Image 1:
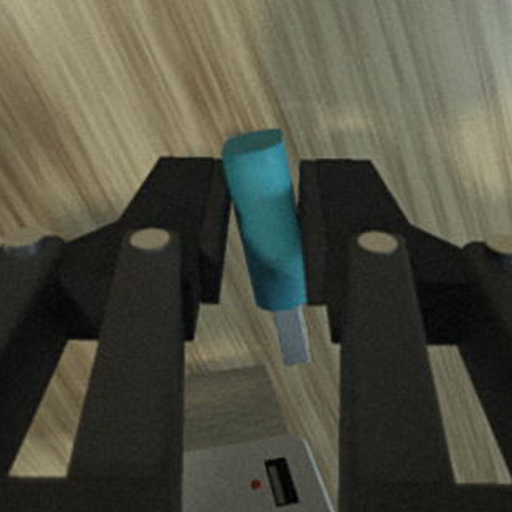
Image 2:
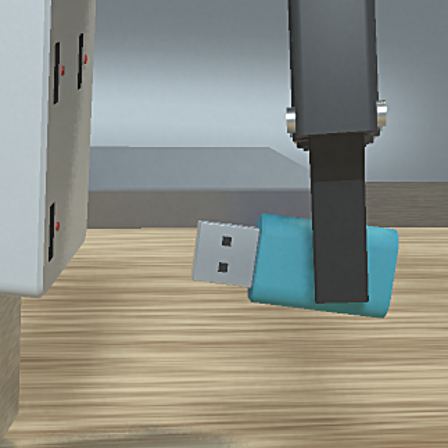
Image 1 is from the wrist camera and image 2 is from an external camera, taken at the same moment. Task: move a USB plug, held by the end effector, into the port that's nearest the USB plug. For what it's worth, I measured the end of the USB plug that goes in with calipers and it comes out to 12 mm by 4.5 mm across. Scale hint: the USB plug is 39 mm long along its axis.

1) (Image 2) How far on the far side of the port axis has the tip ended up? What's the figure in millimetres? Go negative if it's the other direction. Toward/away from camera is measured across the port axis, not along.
-3.4
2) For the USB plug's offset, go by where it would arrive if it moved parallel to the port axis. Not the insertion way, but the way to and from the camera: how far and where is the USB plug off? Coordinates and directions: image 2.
3.4 mm too close to the camera
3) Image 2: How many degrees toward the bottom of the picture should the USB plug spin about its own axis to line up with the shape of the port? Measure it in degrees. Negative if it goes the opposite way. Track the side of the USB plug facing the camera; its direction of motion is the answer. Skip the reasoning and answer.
12
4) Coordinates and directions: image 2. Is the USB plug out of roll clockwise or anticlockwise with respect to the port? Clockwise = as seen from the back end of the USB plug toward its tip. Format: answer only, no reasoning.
clockwise
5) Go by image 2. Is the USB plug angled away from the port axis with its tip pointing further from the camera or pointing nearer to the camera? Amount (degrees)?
10° nearer
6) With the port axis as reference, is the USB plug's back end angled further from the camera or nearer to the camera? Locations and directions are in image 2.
further
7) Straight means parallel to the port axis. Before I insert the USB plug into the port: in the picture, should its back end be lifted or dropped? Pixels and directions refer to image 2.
Lifted
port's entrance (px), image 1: [281, 480]
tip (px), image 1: [296, 347]
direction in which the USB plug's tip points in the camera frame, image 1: [0.20, 0.93, 0.31]
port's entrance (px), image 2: [51, 232]
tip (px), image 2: [195, 250]
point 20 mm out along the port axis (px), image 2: [146, 240]
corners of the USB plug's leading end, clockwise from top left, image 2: [198, 220], [200, 221], [192, 280], [190, 278]
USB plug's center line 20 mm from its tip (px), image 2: [294, 262]
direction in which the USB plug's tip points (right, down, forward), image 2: [-0.99, -0.12, 0.04]
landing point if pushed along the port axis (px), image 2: [47, 237]
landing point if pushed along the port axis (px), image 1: [298, 476]
